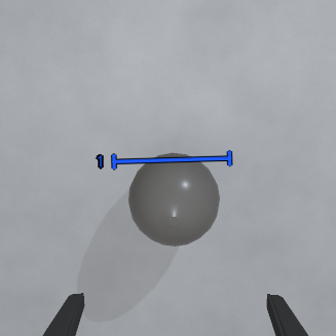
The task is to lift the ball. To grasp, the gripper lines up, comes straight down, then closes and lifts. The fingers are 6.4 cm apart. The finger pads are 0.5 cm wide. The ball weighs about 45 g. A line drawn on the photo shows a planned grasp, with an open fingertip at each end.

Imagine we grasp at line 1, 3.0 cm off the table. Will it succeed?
No
